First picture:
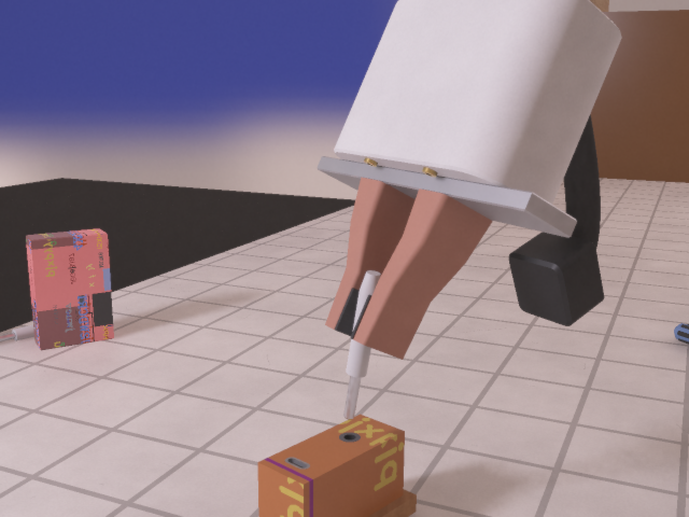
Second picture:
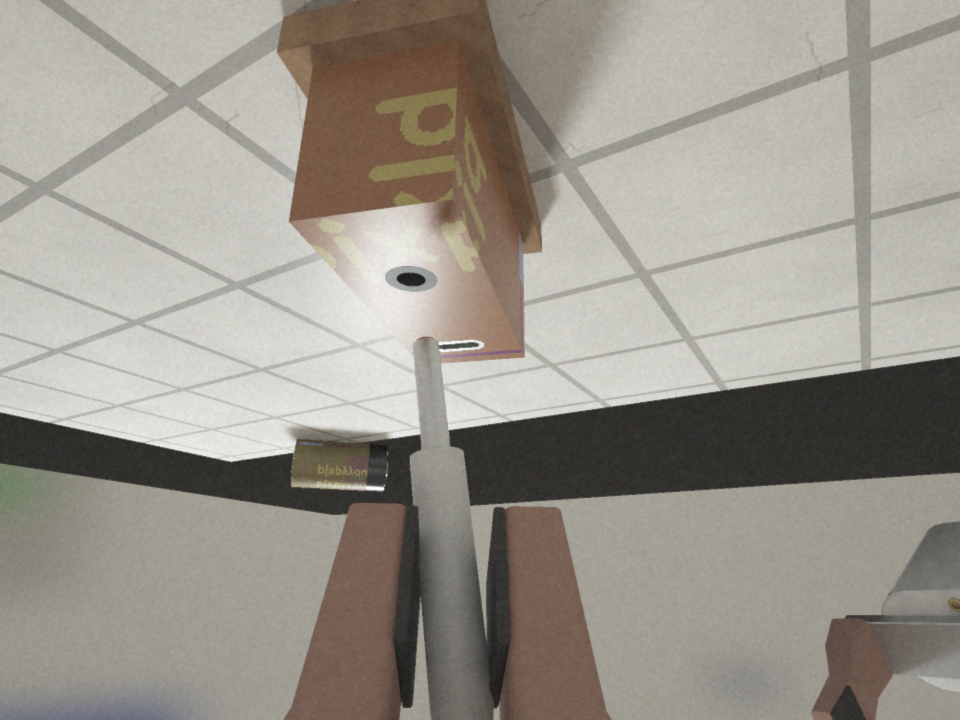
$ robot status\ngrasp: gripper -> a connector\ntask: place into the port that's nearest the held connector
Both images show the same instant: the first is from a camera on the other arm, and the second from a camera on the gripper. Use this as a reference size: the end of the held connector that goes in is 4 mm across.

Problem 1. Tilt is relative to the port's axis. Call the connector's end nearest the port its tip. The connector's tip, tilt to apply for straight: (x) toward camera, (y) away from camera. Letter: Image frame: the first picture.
x
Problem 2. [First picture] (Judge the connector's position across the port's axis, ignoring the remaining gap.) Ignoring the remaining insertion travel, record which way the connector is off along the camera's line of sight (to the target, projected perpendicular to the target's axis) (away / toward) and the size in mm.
Toward, 3 mm
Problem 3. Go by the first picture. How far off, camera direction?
3 mm too close to the camera.
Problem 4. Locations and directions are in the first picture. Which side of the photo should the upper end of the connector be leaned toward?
The left.
